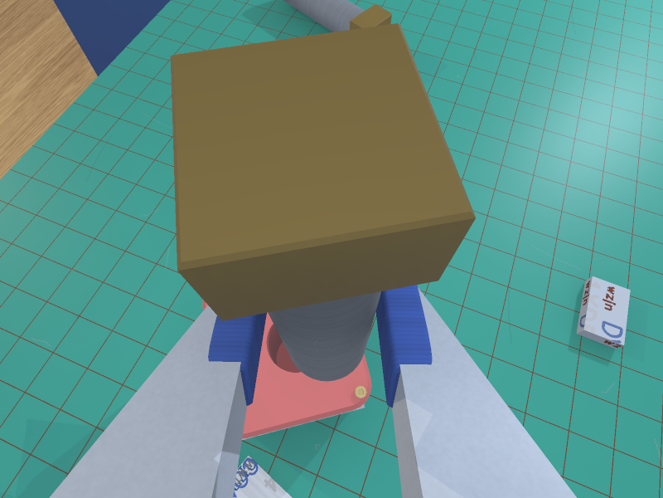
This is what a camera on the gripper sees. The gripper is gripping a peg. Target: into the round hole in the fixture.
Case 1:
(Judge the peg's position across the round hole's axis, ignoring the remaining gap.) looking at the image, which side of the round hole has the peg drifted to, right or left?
right
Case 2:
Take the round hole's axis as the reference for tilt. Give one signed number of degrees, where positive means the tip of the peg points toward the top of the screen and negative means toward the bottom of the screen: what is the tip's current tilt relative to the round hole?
-3.4
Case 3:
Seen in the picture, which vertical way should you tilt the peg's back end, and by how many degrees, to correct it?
Down, 3.4°
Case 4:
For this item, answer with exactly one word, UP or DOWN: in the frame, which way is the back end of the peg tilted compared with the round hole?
UP
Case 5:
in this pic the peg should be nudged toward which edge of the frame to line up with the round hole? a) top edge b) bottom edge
a
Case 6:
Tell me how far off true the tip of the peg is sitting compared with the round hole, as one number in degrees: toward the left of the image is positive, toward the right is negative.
-2.9°
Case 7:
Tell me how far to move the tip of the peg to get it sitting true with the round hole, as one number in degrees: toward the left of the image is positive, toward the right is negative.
2.9°
